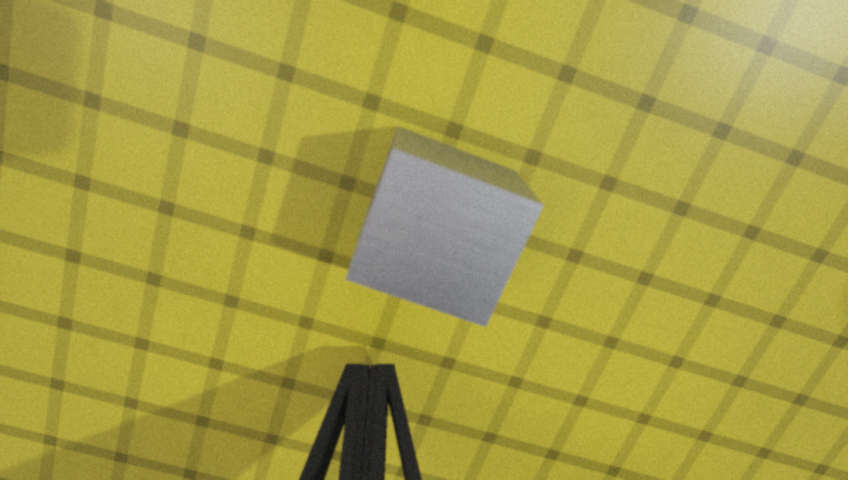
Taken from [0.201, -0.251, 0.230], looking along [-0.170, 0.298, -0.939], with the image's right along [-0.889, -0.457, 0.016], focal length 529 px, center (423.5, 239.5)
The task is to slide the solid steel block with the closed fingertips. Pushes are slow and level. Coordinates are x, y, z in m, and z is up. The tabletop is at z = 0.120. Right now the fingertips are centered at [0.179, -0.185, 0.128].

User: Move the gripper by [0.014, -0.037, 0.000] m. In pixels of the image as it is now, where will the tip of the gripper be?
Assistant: [385, 206]

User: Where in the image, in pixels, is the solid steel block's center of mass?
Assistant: [439, 220]

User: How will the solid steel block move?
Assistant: It slides, and turns clockwise by about 35° (seen from above).
